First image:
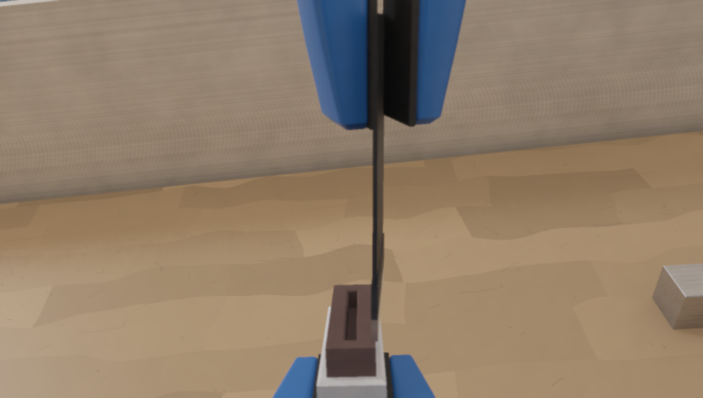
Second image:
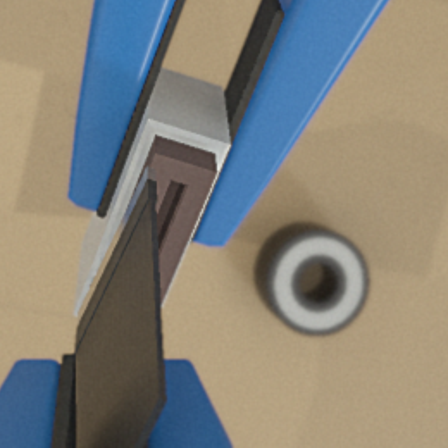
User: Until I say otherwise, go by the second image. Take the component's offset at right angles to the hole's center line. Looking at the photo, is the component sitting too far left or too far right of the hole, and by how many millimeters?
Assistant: Too far left, 4.2 mm
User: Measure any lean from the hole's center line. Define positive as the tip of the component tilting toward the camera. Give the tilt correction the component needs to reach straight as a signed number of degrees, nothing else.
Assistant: 8
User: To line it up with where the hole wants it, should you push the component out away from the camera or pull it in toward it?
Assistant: Push out
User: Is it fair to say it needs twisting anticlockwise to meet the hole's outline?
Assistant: Yes
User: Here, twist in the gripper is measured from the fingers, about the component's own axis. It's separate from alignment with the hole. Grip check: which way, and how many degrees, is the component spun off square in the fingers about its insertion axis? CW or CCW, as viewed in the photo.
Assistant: CW 24°
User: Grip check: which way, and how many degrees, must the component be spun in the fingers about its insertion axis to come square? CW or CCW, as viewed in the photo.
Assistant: CCW 24°
